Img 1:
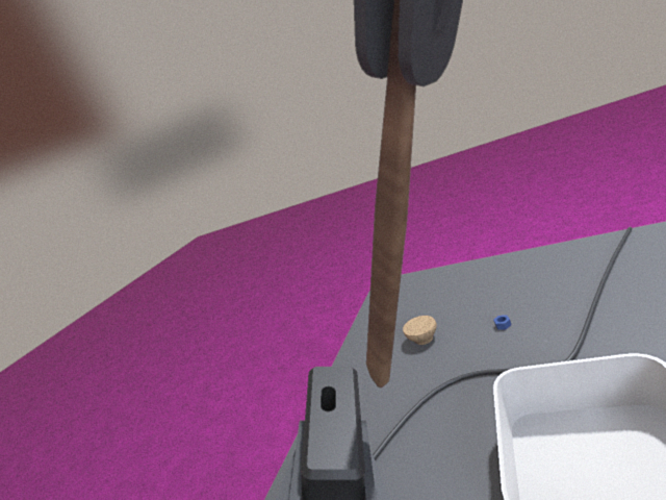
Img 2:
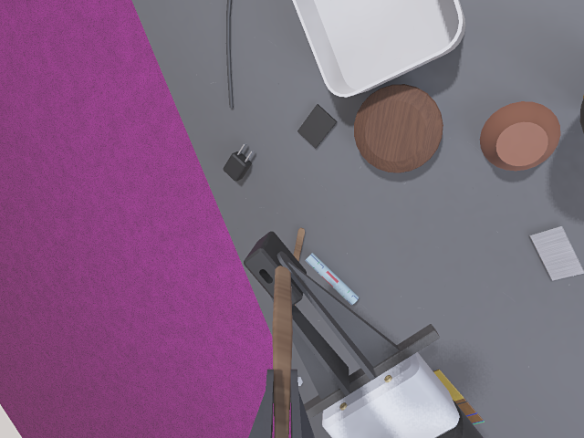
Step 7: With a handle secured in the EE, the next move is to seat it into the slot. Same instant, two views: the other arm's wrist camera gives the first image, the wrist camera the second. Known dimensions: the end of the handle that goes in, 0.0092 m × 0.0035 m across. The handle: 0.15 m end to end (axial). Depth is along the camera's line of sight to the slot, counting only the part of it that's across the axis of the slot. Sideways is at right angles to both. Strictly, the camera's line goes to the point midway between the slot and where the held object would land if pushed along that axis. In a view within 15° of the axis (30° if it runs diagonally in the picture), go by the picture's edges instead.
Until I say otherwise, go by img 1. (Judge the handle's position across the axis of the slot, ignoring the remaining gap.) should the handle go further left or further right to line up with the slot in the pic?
further left

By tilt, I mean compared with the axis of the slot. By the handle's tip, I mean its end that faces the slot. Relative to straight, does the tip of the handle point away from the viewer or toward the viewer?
away

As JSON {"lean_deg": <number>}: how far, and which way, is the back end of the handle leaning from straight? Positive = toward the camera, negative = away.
{"lean_deg": 11.1}

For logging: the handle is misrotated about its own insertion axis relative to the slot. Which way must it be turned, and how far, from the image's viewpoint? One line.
clockwise 27.8 degrees

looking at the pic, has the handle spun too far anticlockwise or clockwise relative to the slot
anticlockwise

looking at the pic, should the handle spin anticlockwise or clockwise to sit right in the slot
clockwise

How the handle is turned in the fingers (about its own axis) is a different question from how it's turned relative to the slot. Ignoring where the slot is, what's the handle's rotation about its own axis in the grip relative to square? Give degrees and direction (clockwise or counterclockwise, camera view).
21.7° clockwise

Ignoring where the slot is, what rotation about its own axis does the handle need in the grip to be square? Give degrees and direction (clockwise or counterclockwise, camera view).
21.7° counterclockwise
